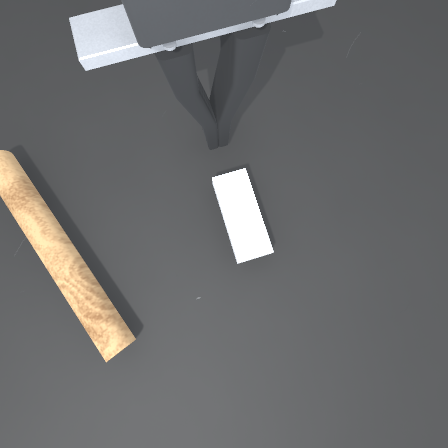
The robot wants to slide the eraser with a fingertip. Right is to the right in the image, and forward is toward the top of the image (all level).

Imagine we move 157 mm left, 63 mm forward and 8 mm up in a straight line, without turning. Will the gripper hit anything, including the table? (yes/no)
no
